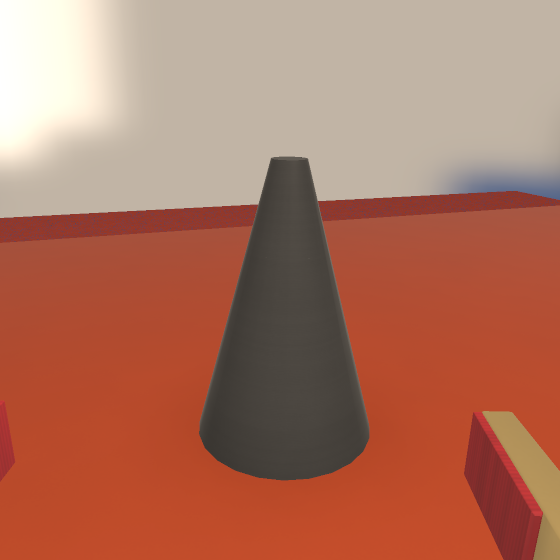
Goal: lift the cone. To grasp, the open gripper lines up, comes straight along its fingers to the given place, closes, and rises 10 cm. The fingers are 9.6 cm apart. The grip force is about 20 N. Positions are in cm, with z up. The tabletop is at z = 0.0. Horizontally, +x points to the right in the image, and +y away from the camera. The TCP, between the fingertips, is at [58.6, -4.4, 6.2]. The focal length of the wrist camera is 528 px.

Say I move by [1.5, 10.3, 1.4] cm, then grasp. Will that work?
Yes.

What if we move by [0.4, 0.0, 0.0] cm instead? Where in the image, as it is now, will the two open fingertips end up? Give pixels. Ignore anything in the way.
[31, 431] and [487, 443]

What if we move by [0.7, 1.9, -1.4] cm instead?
[82, 434] and [461, 444]
